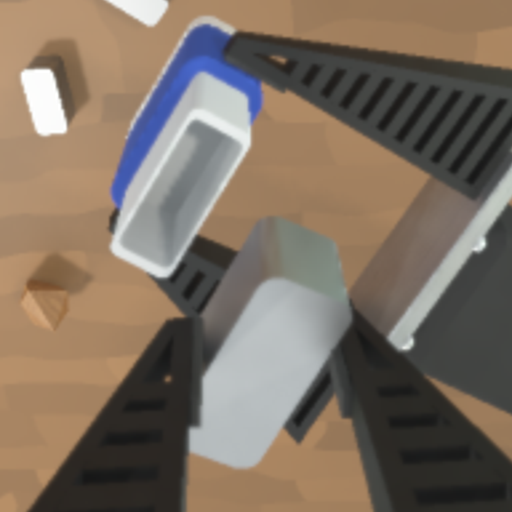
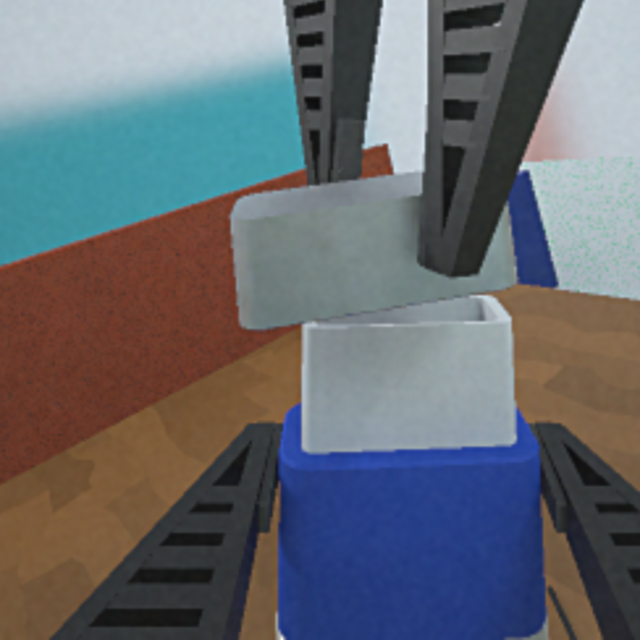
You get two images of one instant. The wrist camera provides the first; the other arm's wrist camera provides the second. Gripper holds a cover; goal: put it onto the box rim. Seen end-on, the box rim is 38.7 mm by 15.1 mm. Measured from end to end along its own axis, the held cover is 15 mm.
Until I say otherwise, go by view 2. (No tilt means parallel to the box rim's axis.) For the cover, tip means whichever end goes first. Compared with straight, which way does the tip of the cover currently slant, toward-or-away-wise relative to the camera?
Away from the camera

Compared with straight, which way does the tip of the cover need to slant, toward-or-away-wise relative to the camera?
Toward the camera

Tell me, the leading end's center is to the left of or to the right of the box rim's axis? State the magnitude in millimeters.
Left, 5 mm

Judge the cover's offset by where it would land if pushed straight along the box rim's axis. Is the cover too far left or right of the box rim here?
left

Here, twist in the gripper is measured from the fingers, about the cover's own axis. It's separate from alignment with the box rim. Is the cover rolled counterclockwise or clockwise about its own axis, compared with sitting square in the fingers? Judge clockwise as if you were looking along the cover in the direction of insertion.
Clockwise

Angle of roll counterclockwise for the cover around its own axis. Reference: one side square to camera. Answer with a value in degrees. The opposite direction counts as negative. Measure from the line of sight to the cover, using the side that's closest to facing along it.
6

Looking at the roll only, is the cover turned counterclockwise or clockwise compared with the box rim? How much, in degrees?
Counterclockwise, 4°

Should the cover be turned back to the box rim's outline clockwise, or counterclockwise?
clockwise

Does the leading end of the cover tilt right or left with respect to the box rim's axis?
Right

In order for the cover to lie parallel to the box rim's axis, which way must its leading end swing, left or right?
Left

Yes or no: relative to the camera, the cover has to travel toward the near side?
No

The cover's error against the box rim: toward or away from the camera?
Toward

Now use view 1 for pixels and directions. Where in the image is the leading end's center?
[256, 304]

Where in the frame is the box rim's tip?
[180, 194]

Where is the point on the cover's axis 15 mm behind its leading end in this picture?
[259, 375]

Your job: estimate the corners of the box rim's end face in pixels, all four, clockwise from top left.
[194, 105], [255, 137], [166, 281], [107, 250]

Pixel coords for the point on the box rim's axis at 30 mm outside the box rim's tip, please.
[167, 297]

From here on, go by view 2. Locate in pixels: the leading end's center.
[377, 287]

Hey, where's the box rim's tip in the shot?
[404, 310]

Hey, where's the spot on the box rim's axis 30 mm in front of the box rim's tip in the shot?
[401, 152]

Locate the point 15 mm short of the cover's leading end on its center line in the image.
[366, 191]

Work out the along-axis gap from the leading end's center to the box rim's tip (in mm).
11 mm

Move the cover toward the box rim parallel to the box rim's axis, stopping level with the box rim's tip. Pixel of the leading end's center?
[377, 364]

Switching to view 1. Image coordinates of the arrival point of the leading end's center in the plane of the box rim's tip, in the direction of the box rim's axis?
[253, 265]
